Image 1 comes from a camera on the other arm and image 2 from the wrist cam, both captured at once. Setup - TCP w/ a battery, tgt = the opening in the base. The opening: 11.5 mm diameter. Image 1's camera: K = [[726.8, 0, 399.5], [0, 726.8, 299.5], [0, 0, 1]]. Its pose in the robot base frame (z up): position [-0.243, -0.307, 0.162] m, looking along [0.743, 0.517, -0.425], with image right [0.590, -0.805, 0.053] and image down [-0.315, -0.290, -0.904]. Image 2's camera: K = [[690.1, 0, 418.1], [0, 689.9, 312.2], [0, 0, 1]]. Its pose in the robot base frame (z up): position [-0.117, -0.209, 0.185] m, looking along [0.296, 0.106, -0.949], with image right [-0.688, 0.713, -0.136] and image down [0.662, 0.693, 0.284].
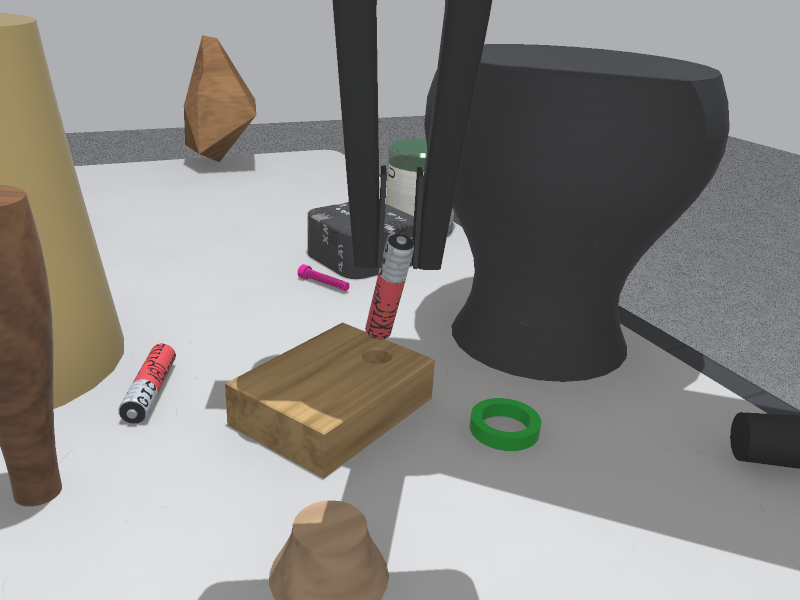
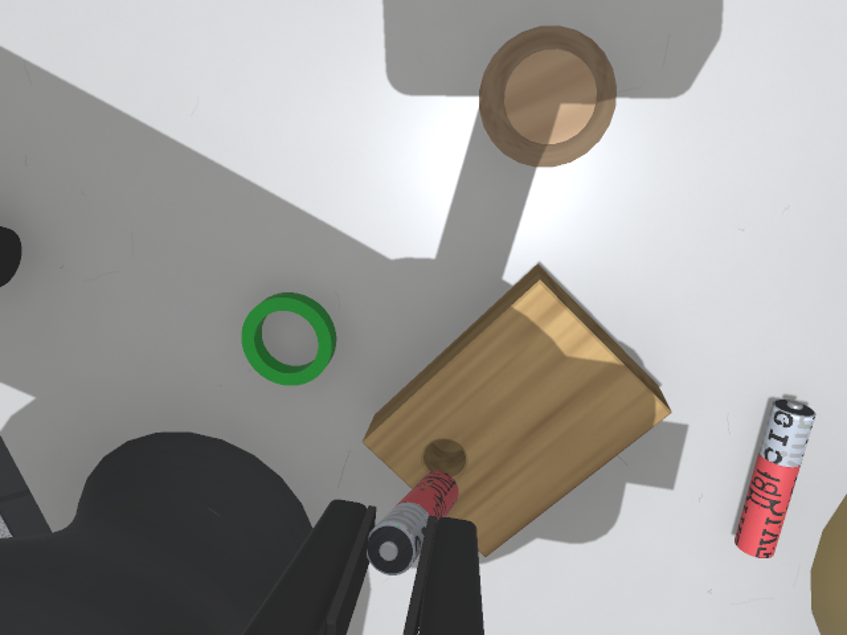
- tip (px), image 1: (378, 330)
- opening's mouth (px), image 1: (377, 355)
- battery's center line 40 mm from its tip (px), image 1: (398, 250)
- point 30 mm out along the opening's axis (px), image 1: (380, 286)
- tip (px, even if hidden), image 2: (439, 490)
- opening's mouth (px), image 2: (444, 459)
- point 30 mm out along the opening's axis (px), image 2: (431, 523)
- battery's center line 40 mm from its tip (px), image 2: (395, 543)
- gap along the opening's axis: 8.8 mm
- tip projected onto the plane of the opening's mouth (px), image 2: (442, 473)
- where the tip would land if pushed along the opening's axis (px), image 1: (377, 350)
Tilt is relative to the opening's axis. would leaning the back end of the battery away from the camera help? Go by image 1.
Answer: yes
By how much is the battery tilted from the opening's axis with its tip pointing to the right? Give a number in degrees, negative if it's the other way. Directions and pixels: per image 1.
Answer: -9
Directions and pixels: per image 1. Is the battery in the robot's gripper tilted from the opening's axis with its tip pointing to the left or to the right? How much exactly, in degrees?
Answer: left, 9°
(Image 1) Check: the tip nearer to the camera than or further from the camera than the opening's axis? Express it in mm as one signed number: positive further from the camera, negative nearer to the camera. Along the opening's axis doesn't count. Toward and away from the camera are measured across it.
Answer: 4.2
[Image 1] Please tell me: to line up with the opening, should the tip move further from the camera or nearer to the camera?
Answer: nearer
